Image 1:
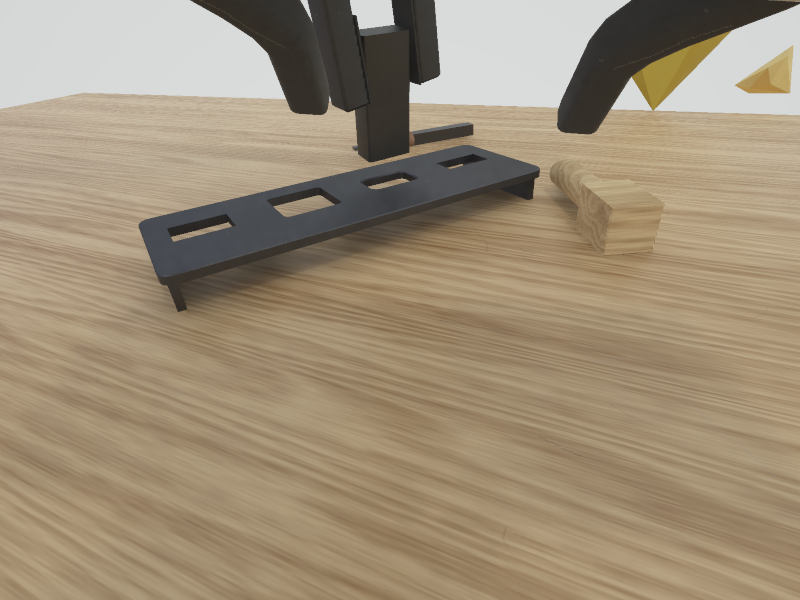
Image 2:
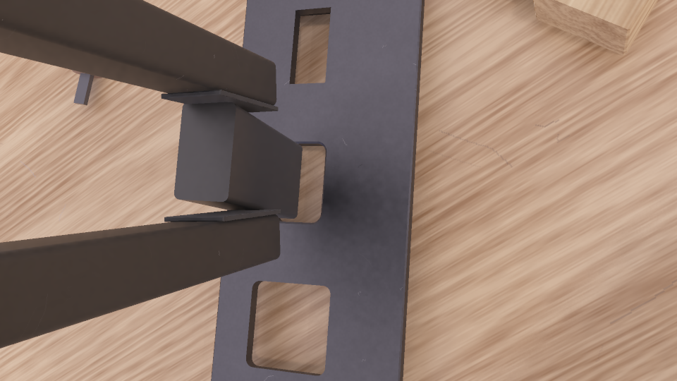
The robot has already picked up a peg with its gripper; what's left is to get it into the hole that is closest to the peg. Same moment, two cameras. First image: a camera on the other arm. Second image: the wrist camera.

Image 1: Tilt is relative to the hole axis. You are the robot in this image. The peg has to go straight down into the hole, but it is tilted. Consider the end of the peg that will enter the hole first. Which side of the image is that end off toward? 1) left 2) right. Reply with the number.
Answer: 1
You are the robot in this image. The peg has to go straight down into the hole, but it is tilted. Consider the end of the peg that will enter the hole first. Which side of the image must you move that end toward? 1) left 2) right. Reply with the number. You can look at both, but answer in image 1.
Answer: 2
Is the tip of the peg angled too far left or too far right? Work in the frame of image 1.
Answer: Too far left
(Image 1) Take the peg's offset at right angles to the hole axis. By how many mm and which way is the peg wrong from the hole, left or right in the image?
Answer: 1.6 mm left
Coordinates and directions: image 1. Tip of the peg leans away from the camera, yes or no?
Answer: Yes
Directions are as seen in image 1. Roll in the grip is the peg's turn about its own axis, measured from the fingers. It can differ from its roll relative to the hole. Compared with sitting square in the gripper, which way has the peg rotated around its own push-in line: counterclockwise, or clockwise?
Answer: It has rotated clockwise, by 4 degrees.
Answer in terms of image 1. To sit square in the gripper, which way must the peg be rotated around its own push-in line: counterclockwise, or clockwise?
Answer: It must be rotated counterclockwise, by 4 degrees.
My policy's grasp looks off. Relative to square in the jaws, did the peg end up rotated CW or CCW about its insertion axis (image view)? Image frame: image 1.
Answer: CW
